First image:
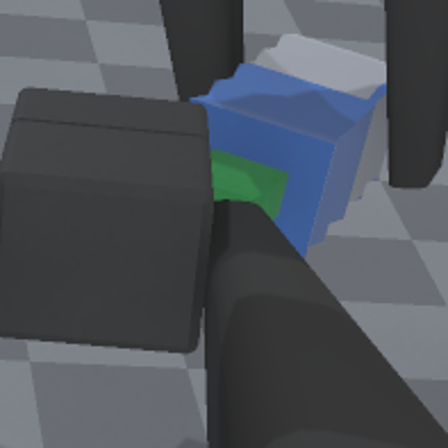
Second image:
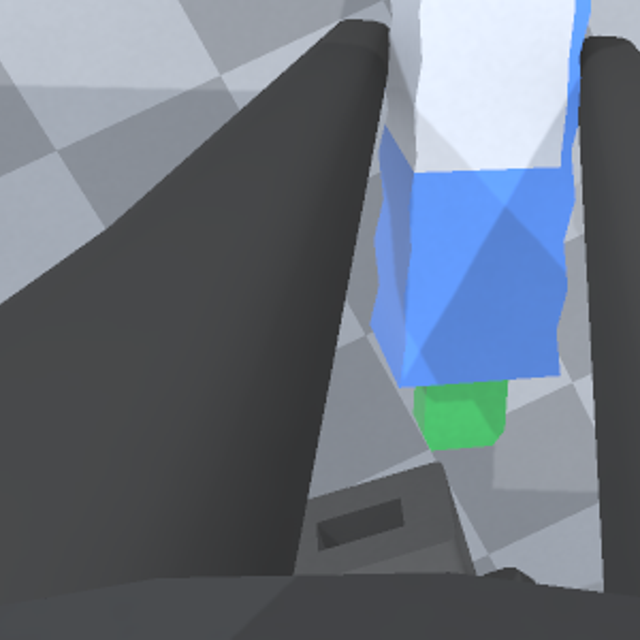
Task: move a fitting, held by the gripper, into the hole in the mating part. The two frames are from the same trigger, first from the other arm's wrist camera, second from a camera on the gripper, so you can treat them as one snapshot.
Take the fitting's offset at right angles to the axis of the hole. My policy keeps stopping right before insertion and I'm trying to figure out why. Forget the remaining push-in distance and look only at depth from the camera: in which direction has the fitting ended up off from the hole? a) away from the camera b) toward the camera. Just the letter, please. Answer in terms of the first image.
a
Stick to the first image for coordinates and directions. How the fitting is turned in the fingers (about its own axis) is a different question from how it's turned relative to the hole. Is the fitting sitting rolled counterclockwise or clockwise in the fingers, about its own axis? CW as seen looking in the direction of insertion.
Counterclockwise
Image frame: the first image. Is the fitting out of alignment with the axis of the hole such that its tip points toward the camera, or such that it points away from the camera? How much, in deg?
Toward, 2.1°
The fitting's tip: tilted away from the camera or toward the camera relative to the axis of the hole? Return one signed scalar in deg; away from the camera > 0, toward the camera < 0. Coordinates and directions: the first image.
-2.1
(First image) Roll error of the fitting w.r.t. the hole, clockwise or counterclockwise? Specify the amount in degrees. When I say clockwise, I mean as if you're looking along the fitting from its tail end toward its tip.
Counterclockwise, 8.0°
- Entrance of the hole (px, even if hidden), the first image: (106, 167)
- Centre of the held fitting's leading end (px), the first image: (218, 206)
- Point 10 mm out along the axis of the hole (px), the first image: (110, 134)
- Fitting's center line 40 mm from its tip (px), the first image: (333, 104)
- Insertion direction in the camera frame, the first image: [0.01, 0.28, -0.96]
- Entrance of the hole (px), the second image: (359, 524)
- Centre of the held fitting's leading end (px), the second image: (457, 439)
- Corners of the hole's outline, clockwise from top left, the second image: (316, 522), (400, 497), (404, 525), (318, 551)
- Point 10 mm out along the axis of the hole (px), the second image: (325, 420)
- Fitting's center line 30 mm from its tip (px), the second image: (480, 96)
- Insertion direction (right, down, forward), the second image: [0.23, 0.90, 0.36]
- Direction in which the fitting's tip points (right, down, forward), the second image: [-0.08, 0.94, 0.32]
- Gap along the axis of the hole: 3.1 mm
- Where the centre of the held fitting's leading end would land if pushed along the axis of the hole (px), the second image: (466, 470)
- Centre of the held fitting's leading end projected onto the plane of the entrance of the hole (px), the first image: (219, 217)
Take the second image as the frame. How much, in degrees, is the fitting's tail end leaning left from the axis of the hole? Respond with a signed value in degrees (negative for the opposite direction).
-18.1
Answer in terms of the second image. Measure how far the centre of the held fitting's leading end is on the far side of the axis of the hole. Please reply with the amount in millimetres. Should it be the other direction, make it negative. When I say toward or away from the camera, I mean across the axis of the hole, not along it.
2.5
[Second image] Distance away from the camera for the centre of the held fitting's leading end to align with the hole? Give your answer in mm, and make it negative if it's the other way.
-2.5
